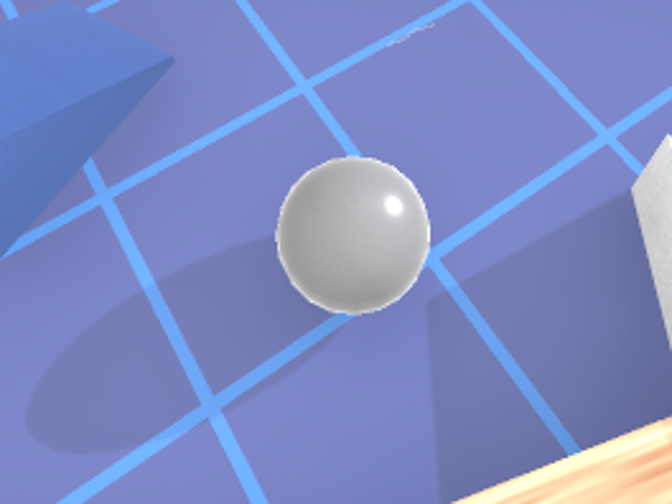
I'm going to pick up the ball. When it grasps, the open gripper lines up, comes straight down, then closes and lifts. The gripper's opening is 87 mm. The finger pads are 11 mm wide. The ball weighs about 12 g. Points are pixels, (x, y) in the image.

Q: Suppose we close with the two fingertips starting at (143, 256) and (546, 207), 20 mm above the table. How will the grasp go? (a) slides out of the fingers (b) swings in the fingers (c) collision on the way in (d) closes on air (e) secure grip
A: e
